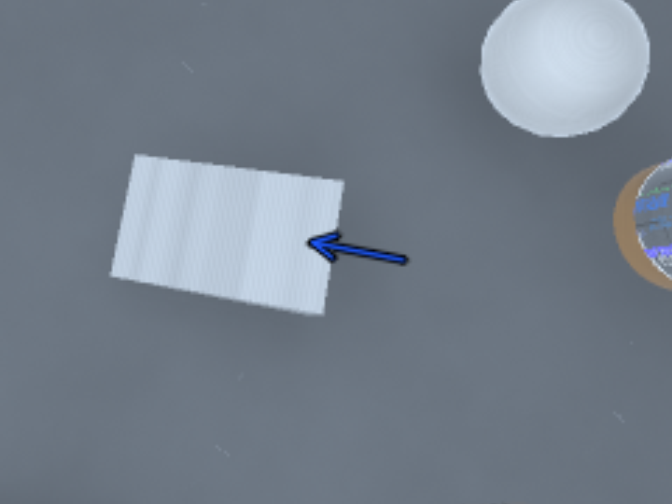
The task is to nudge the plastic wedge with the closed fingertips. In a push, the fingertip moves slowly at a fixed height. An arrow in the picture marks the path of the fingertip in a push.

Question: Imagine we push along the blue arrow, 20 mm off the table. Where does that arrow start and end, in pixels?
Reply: From (403, 260) to (312, 242)

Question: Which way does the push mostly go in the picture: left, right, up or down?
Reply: left

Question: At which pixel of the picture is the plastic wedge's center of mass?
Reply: (249, 237)

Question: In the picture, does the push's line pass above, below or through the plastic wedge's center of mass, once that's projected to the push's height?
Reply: Through it

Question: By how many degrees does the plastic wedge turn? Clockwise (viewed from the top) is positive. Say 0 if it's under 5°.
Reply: 0
